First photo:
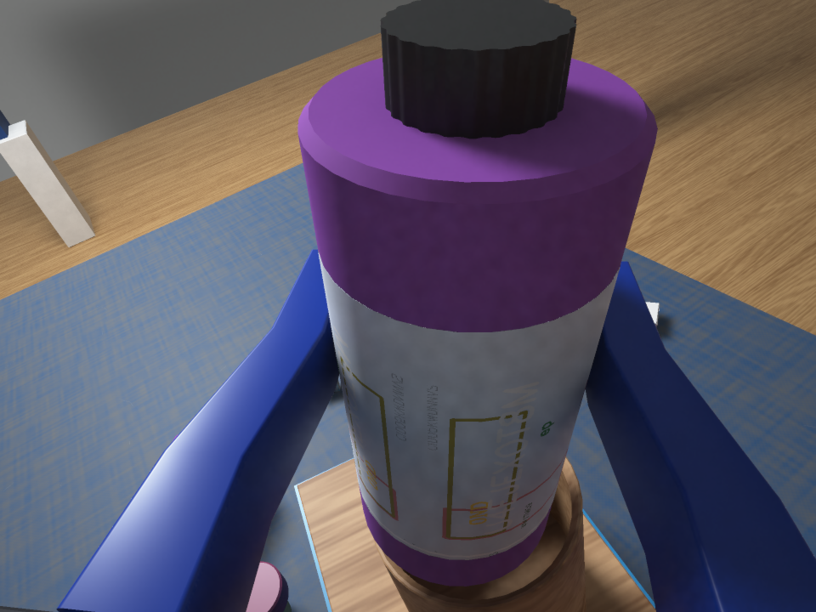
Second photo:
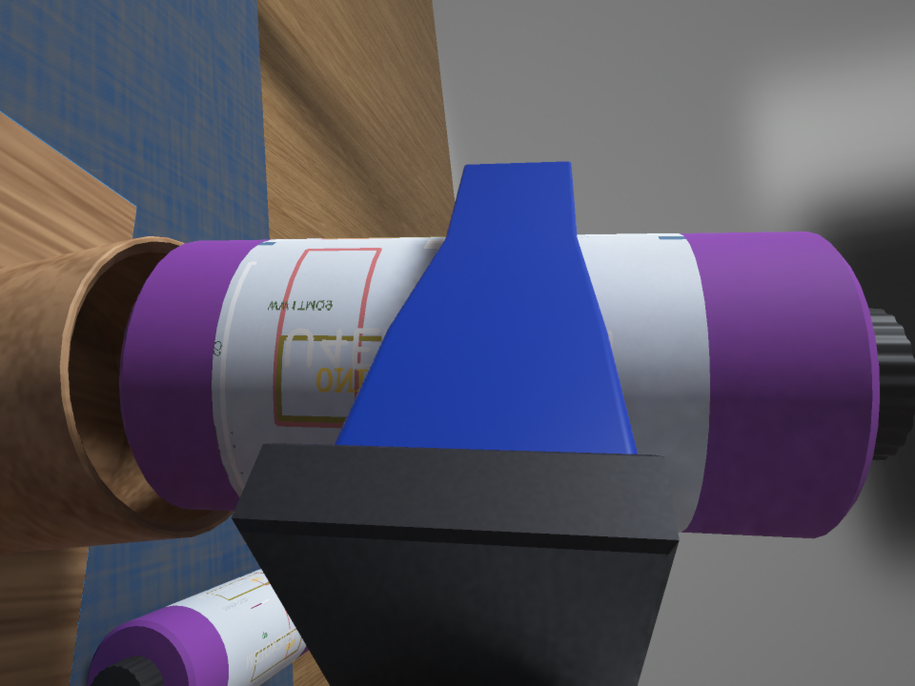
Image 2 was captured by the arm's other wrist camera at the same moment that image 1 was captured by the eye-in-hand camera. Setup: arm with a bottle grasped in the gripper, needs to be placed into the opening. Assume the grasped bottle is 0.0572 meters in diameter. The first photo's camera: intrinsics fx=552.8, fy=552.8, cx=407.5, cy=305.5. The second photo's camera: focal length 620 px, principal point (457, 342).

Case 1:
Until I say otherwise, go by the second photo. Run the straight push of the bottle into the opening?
No. Tilt the bottle's back end 9° toward the top of the picture and 6° to the near side, pivoting on its leading end. Move the bottle 2 mm toward the bottom of the picture and 5 mm to the far side. Then slide it straight in.
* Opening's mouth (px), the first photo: (472, 497)
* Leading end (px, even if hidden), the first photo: (454, 493)
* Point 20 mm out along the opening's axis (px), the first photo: (462, 460)
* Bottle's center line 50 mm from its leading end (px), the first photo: (459, 390)
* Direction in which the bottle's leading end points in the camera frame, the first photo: [0.03, 0.74, 0.67]
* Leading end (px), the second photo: (201, 373)
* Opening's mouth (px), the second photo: (190, 383)
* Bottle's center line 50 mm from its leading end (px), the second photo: (426, 376)
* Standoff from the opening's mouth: 7 mm
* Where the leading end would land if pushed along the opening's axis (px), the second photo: (174, 377)
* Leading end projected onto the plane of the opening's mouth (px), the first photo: (457, 504)
